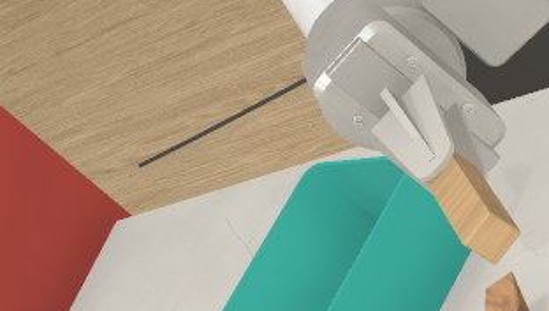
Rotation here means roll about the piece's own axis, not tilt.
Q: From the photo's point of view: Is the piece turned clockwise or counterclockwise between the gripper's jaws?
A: counterclockwise
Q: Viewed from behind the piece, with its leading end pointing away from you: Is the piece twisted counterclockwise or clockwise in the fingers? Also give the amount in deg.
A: clockwise, 6°
